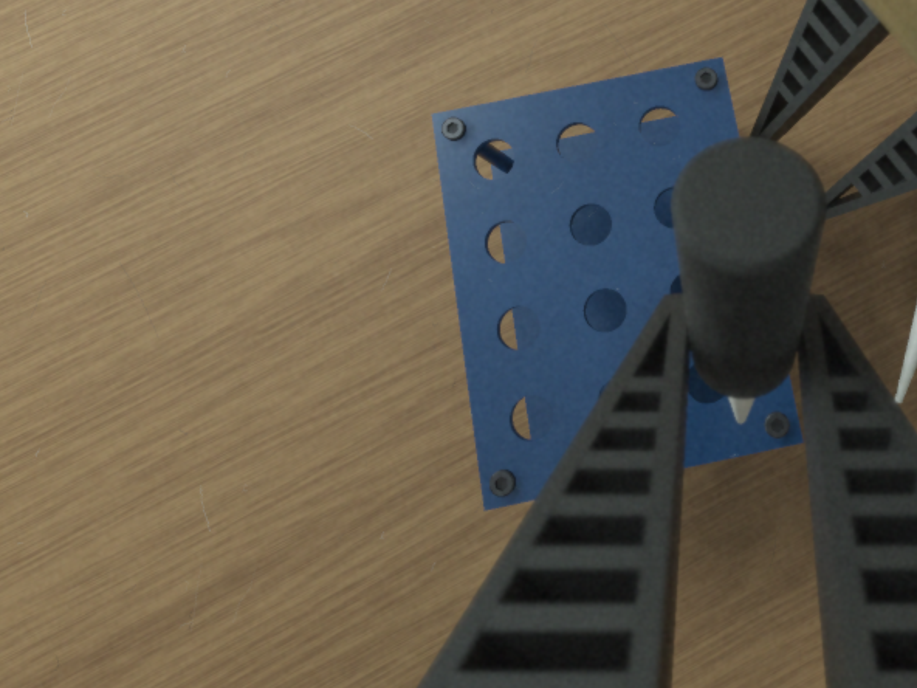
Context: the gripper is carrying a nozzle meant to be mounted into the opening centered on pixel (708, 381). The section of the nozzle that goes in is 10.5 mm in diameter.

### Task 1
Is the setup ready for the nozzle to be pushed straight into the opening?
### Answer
No. Tilt the nozzle's back end 19° toward the bottom of the picture, pivoting on its tip. Shift the nozzle 0.81 cm to the left and 0.71 cm toward the top of the picture. Then push it straight in.
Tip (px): [741, 418]
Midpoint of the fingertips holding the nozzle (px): [743, 318]
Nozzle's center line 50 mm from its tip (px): [743, 350]
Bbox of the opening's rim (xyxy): [686, 358, 730, 404]
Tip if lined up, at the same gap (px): [705, 386]
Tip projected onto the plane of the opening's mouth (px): [740, 411]
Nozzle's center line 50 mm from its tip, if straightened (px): [741, 453]
